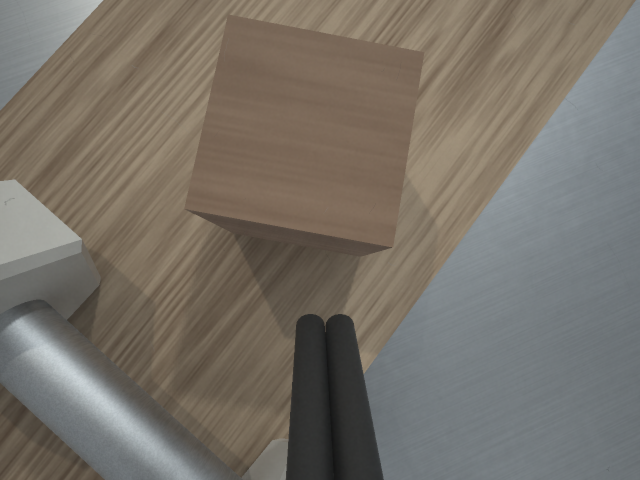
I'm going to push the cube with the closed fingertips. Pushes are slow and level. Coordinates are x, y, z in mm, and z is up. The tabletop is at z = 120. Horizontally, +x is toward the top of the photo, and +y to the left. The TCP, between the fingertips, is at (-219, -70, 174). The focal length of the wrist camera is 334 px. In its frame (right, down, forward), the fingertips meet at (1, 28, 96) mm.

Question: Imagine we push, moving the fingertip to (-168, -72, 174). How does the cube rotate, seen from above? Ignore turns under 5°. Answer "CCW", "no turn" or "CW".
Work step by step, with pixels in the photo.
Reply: The push goes from (324, 337) to (333, 164).
In the photo, it goes mostly up.
The center of mass is at (308, 161). Projected to the push's height, it's at (308, 135).
The push's line passes right of the center of mass.
Pushing up, right of the center of mass, turns it counterclockwise.
Answer: CCW

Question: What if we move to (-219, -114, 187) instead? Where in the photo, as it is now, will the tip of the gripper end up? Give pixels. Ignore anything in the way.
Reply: (500, 345)

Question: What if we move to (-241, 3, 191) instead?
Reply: (2, 457)

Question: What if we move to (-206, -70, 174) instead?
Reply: (324, 292)

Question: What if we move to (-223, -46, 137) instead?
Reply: (259, 330)

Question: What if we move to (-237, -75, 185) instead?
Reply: (345, 422)

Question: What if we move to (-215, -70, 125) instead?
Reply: (319, 306)

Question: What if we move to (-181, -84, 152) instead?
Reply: (359, 219)

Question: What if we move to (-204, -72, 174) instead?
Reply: (332, 284)
